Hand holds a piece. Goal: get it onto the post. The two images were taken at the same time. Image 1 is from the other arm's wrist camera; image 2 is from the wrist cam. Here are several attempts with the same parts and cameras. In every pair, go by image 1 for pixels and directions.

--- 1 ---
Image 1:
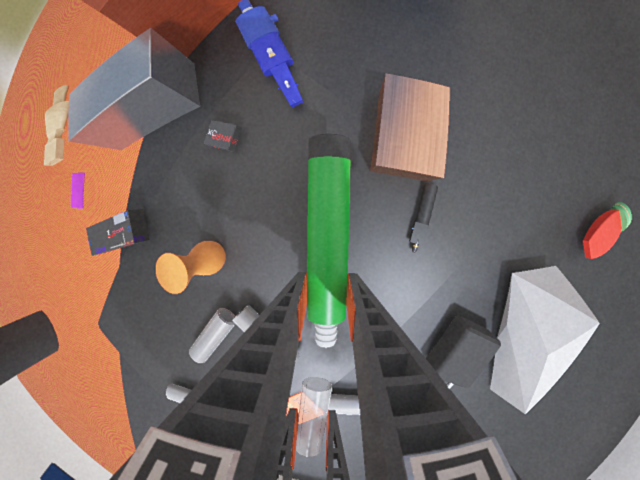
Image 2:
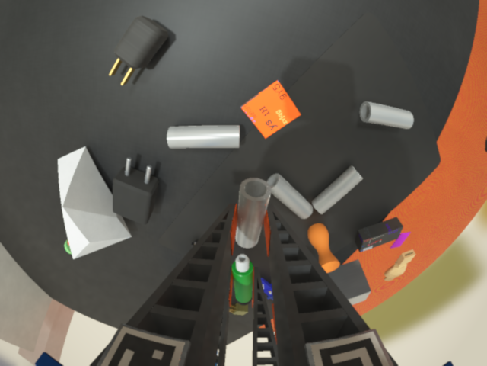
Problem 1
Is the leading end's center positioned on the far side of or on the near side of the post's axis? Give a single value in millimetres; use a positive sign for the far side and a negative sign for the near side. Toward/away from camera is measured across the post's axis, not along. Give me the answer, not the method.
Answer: 0.9
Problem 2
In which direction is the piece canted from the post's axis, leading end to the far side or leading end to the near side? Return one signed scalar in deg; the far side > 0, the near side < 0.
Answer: 7

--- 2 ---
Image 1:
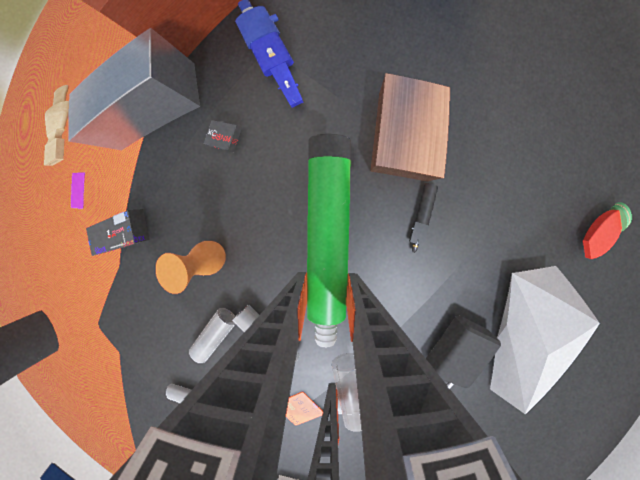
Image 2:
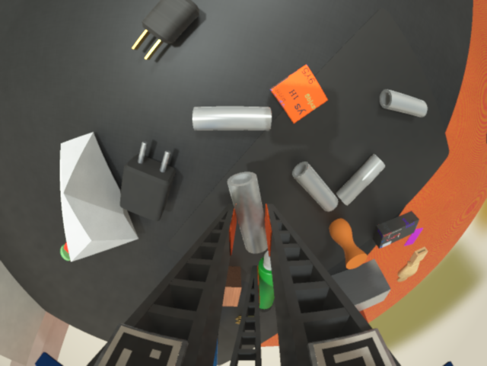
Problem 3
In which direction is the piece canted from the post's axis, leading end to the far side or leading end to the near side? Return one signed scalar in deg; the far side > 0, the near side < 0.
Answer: -5

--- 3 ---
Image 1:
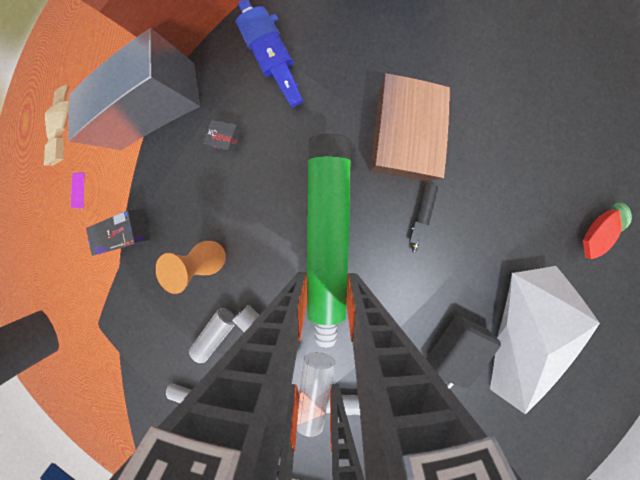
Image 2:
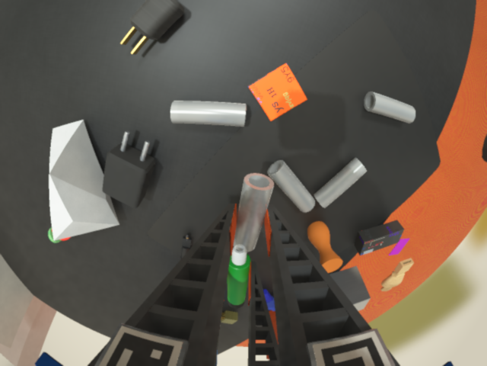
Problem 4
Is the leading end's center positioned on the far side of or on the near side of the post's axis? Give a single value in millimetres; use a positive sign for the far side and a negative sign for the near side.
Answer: -2.0
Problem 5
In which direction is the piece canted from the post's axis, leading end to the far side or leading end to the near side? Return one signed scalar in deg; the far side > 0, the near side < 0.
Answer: 0

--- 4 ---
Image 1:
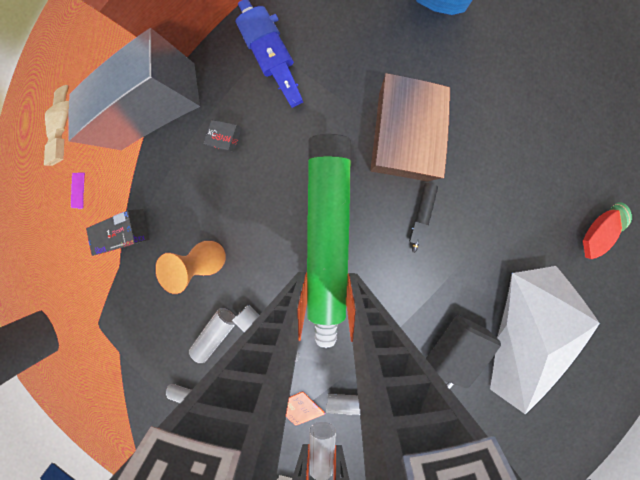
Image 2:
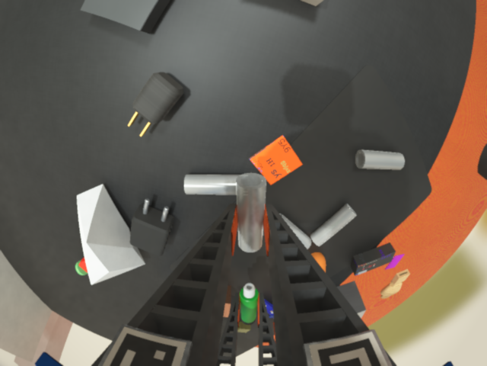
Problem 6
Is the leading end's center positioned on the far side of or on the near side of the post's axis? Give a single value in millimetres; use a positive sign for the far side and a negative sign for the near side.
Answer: 0.0
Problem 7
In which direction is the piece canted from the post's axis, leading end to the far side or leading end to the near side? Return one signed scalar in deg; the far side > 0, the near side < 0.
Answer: 0
